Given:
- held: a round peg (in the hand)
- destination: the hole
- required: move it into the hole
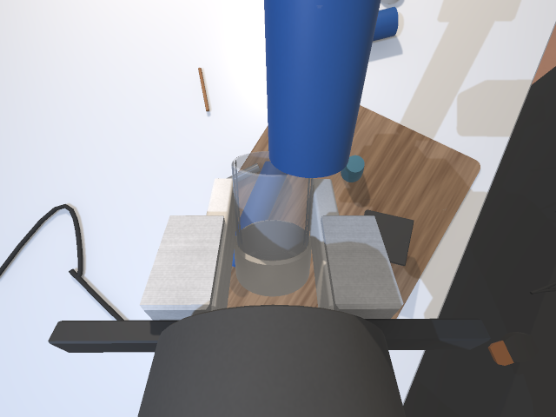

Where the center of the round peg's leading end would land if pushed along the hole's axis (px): [307, 165]
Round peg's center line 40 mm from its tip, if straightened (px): [316, 21]
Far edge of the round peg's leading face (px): [307, 136]
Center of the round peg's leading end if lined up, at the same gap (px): [273, 151]

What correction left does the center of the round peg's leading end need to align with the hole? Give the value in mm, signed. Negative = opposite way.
13.1

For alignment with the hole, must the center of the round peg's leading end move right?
No
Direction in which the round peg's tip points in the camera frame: [0.00, 0.74, 0.67]
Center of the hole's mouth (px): [273, 161]
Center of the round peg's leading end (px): [308, 154]

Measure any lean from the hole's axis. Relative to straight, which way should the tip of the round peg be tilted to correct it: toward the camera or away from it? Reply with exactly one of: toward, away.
toward
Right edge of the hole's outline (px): [311, 162]
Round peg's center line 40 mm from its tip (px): [319, 21]
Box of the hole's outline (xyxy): [234, 151, 311, 174]

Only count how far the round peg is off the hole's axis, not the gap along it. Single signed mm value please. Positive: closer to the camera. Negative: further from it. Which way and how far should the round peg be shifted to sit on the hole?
-3.3

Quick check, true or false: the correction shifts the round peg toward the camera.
False
